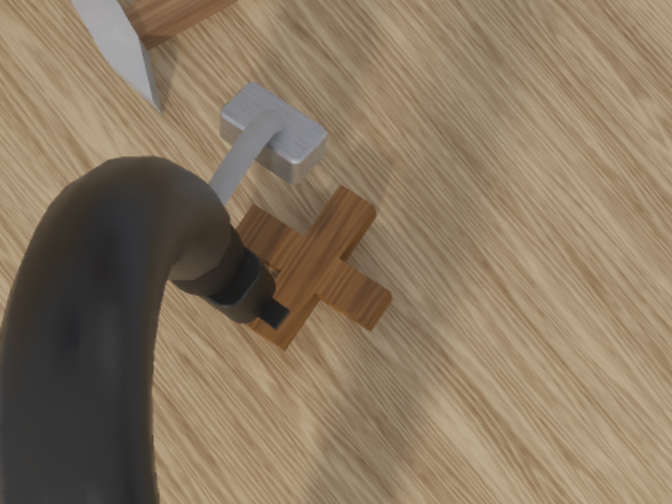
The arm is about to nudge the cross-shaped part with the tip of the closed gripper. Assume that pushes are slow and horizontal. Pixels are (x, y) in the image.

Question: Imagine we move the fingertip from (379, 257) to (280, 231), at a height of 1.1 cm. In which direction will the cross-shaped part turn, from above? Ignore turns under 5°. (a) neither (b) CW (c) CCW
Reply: c
